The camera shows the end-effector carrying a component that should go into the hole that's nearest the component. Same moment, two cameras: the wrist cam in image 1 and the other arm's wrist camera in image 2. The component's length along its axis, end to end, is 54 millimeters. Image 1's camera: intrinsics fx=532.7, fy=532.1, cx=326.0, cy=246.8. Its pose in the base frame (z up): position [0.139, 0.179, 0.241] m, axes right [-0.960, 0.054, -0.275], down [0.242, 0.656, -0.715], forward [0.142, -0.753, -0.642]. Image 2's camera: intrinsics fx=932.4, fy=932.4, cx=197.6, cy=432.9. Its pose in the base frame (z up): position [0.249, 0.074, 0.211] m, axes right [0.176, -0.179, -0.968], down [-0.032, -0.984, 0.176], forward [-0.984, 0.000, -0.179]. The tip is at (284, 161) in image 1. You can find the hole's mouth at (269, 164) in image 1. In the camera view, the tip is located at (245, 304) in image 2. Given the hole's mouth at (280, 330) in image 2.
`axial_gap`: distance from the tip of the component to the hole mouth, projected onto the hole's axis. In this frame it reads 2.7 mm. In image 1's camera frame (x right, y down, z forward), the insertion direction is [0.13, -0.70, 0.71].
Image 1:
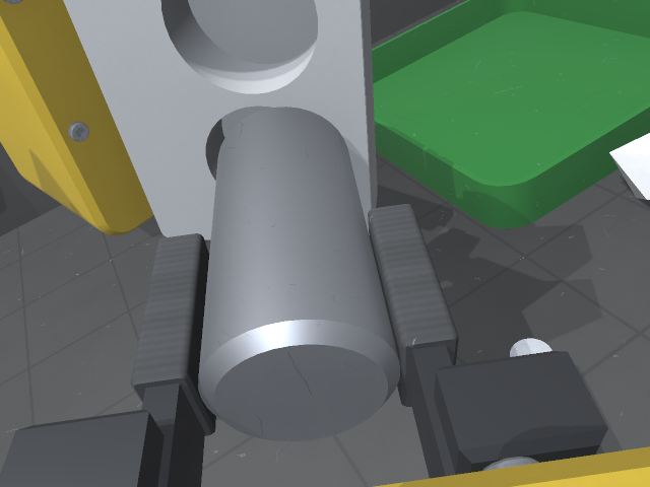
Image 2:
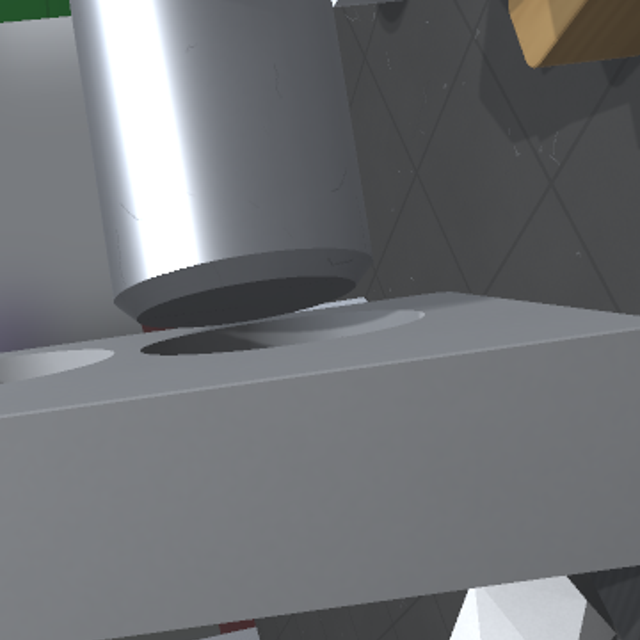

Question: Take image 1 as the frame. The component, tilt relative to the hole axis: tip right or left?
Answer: left
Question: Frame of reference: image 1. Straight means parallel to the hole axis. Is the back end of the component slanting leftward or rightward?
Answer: It slants rightward.
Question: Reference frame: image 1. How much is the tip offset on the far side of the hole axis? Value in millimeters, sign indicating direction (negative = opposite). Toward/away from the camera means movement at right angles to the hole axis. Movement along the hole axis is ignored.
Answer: -4.2
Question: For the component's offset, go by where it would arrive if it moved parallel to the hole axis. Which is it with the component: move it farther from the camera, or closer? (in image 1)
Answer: Move it farther from the camera, 4.2 mm.
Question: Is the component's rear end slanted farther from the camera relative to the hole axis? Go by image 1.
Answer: no
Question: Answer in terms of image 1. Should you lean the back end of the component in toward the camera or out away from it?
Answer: away
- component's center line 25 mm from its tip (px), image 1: (290, 243)
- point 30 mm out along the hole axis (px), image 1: (233, 267)
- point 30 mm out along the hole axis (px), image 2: (241, 1)
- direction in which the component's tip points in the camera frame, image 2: [0.15, 0.99, -0.04]
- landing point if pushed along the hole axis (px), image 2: (249, 331)
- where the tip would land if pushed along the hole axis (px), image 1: (286, 153)
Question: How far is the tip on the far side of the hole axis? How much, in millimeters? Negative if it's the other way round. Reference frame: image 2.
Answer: 3.9
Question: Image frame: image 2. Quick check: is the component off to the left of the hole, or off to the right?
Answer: It's off to the left.
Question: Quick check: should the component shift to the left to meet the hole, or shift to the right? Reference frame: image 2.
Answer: It should shift to the right.
